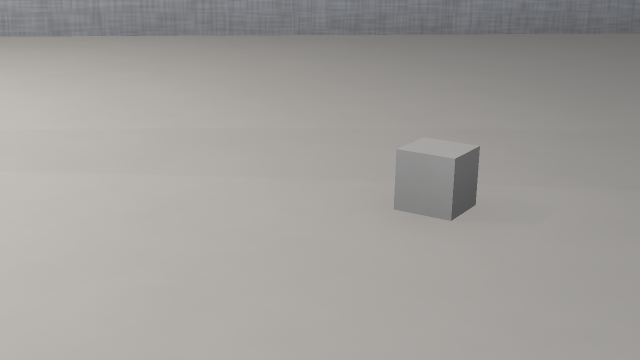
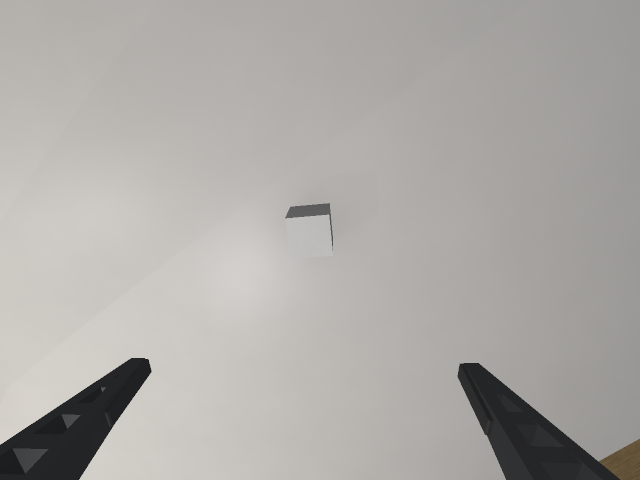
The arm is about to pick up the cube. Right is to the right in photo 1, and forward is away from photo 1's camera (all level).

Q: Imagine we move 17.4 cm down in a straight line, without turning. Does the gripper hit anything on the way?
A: Yes
